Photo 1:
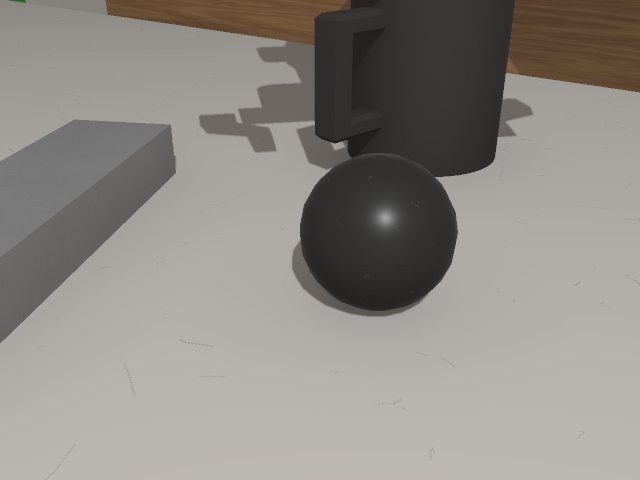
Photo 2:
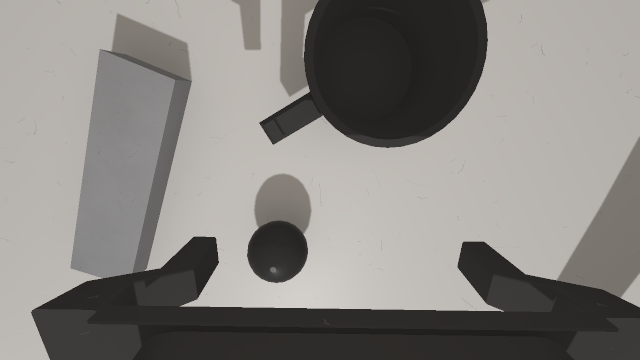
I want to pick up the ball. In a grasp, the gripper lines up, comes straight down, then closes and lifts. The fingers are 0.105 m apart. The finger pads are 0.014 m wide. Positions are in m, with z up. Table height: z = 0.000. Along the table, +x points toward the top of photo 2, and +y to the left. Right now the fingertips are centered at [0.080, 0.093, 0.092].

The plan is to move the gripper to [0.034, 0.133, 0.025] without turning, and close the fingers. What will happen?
It's held firmly, and lifts cleanly.
